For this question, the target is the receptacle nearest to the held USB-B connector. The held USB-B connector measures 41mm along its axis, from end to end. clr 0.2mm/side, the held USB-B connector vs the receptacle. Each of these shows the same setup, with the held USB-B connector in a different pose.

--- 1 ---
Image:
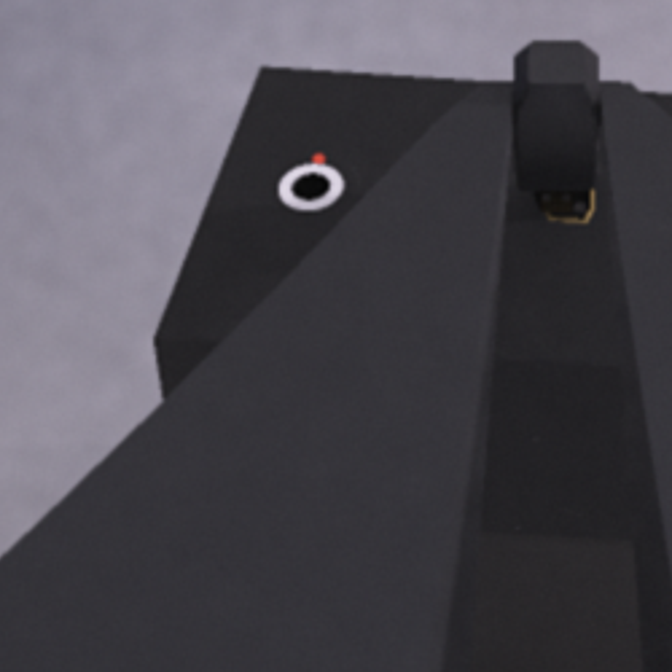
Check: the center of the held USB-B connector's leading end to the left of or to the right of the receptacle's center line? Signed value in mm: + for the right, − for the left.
-2.2
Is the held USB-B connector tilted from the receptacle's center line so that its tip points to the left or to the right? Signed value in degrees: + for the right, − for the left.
3
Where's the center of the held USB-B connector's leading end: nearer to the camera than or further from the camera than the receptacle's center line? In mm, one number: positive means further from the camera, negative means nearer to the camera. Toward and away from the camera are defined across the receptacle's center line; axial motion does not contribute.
0.5
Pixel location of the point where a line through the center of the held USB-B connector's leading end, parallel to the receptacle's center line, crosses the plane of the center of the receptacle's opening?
[555, 199]

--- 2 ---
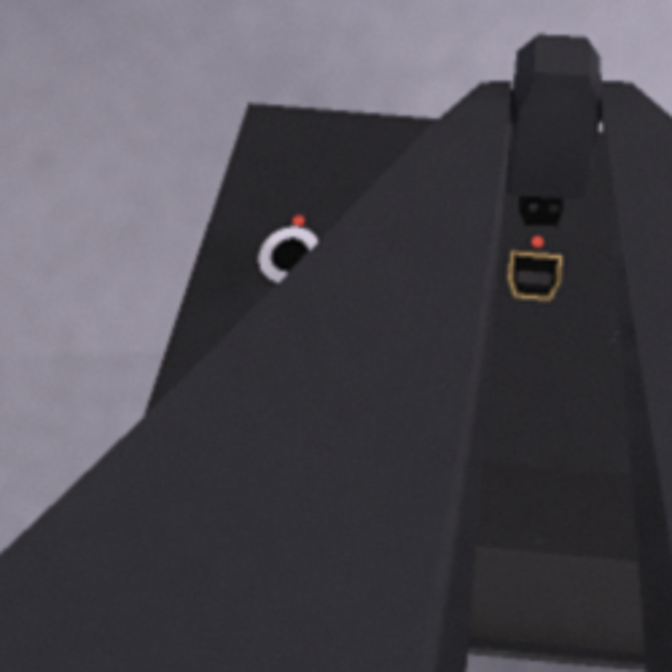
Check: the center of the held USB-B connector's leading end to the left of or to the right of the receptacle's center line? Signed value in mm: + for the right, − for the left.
0.5
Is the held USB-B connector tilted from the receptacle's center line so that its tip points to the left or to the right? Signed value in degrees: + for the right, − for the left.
-3
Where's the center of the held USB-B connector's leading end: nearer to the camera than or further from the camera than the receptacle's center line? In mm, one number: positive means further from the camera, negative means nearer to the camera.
3.6
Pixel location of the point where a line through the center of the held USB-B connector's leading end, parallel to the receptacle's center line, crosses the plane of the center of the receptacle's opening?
[538, 257]

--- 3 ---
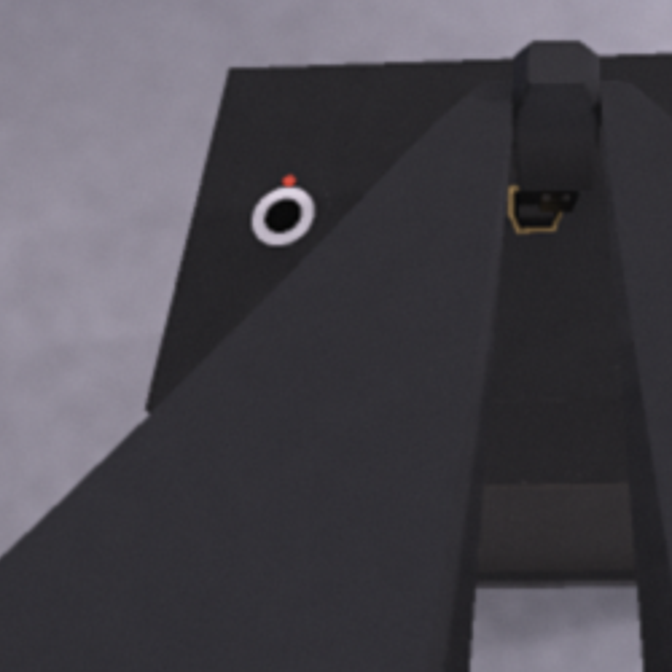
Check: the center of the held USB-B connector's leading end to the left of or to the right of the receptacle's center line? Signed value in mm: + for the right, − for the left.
4.0
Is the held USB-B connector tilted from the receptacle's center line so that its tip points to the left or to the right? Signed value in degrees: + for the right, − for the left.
-3
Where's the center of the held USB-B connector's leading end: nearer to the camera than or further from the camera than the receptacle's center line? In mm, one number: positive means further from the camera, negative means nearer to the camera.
1.3
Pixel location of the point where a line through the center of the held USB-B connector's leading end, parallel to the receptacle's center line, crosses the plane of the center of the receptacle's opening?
[556, 198]

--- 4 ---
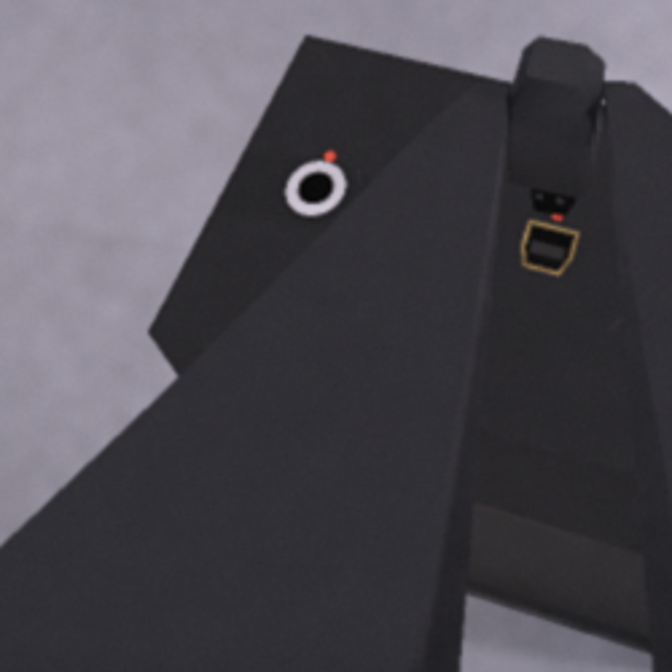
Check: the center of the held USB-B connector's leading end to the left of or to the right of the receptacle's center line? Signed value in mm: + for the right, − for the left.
1.1
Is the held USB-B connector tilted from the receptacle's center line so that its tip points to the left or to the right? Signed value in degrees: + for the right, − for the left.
-1
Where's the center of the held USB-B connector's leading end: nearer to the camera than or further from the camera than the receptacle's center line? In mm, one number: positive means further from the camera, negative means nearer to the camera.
4.7
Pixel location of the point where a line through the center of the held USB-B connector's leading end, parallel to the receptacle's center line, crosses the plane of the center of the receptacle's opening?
[553, 224]

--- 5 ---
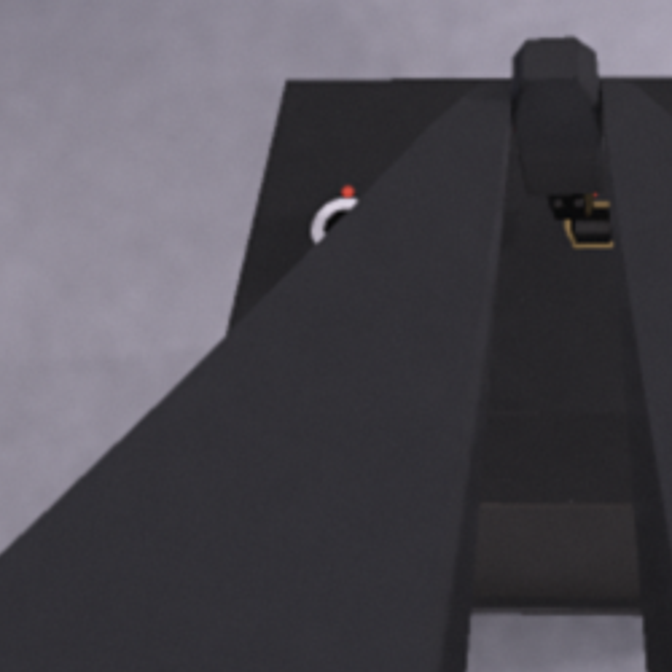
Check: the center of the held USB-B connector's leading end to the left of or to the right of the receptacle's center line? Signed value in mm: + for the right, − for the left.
-3.6
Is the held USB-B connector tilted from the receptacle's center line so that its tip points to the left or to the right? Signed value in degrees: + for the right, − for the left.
2
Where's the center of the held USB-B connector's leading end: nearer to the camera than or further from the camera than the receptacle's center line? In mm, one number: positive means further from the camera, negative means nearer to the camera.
1.1
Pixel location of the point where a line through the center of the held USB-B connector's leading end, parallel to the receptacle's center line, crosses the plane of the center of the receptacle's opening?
[572, 220]

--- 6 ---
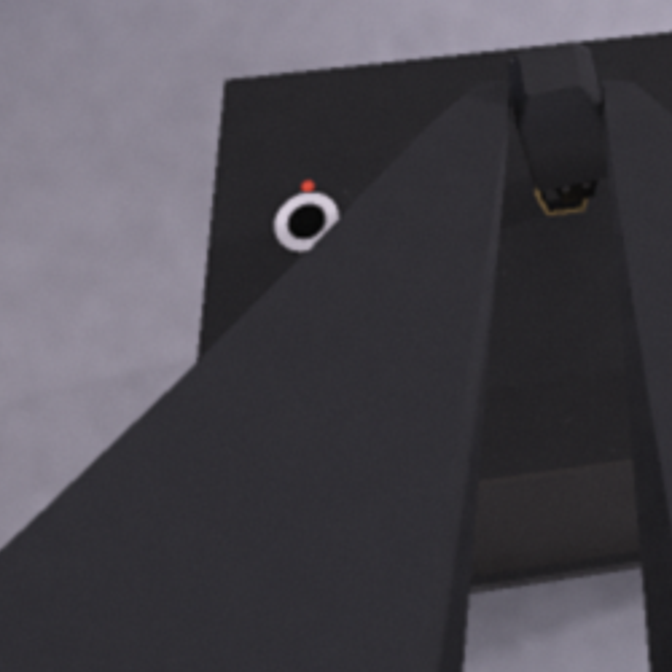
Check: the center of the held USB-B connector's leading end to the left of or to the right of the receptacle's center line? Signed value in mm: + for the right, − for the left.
2.3
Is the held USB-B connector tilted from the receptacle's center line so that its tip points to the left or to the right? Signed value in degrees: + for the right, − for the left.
6
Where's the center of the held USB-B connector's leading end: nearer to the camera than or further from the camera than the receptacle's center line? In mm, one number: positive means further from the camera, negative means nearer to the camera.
0.8
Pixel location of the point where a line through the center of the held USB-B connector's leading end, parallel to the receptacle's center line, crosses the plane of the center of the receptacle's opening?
[575, 187]

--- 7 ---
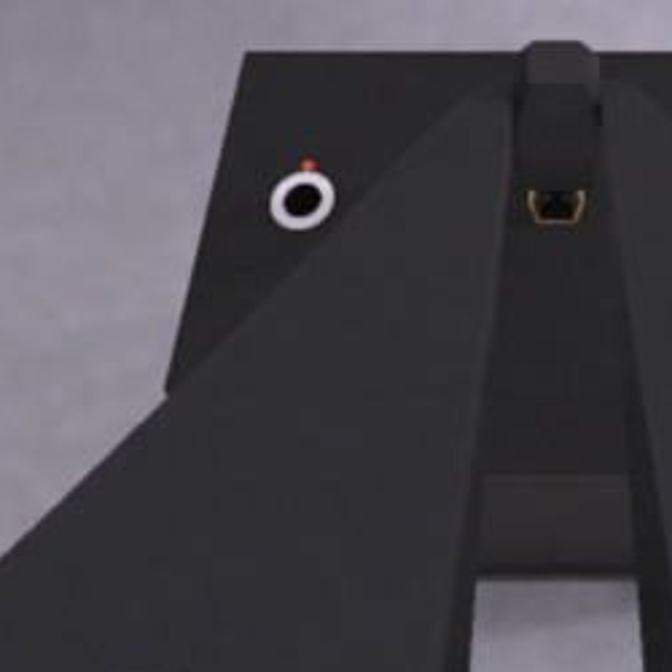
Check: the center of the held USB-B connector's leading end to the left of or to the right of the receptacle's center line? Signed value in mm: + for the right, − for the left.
0.0
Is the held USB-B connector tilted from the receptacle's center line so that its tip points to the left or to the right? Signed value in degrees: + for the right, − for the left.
0
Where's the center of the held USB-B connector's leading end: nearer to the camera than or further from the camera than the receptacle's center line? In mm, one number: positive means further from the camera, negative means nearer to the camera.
0.0
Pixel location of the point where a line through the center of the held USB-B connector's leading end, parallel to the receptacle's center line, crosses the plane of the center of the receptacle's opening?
[556, 200]

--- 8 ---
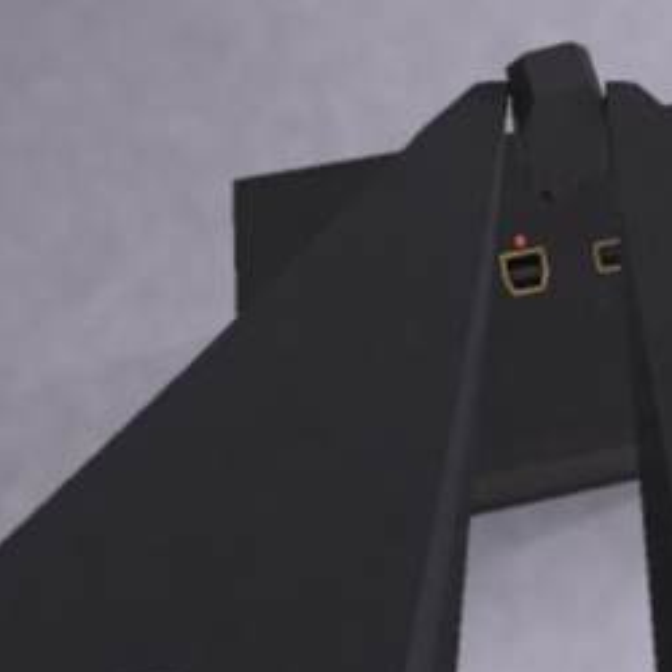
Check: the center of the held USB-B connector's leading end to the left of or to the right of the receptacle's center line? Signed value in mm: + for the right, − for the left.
5.7
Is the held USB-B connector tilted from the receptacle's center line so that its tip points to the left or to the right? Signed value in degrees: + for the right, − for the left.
3
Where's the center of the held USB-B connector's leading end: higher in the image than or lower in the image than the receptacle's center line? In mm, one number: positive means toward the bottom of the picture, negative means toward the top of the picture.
-1.4
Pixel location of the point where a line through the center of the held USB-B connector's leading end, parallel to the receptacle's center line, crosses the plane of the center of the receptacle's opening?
[551, 265]
